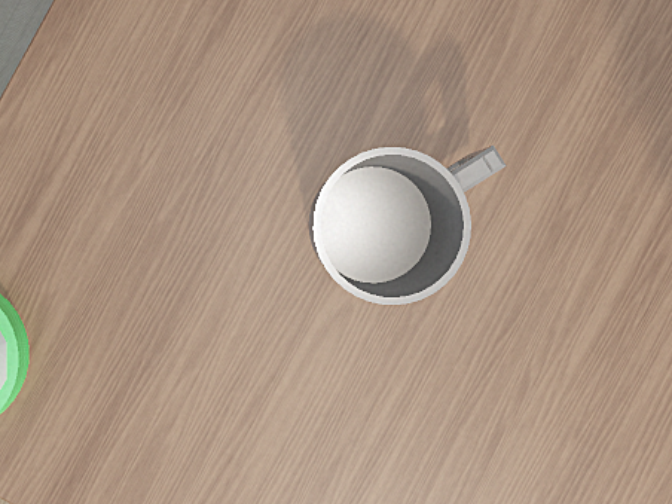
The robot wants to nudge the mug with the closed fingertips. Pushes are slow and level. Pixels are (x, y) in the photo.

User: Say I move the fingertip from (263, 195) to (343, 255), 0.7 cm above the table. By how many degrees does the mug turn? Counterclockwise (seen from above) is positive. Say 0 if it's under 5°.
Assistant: 23
